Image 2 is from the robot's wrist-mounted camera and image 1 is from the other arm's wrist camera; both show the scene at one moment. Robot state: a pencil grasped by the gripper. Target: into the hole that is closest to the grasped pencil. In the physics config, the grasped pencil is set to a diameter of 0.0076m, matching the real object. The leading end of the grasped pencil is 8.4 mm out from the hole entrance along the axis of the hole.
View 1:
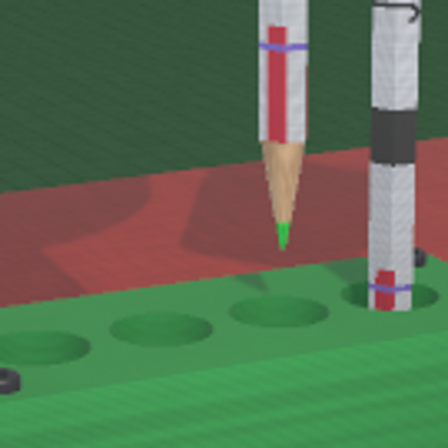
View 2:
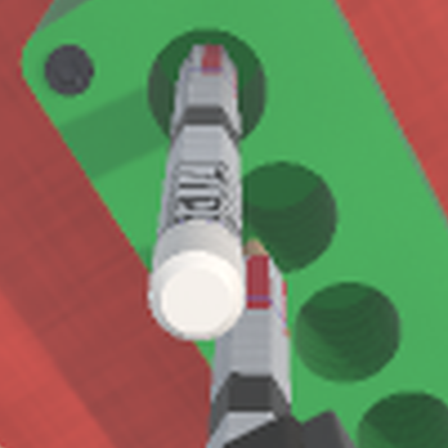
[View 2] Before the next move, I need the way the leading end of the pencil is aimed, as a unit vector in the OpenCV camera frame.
[0.01, -0.52, 0.85]
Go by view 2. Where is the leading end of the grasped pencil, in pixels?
x=253, y=237
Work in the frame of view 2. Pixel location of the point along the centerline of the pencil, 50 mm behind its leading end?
x=250, y=419
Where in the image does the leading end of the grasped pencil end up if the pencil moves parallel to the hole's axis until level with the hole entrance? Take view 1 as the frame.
x=283, y=303
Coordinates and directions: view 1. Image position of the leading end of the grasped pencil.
x=283, y=247
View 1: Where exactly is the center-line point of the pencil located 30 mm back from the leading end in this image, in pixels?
x=283, y=34
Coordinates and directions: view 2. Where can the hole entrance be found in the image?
x=280, y=218
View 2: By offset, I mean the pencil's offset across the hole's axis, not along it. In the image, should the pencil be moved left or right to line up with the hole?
Right
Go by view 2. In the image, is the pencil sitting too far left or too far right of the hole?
Left
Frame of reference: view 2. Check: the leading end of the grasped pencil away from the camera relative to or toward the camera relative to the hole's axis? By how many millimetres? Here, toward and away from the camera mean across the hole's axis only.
Toward, 0.8 mm
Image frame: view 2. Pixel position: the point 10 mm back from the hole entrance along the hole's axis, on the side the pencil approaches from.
x=283, y=245
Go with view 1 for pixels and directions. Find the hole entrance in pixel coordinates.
x=278, y=311
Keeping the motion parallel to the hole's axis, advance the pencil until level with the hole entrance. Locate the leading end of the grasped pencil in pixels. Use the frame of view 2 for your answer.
x=252, y=215
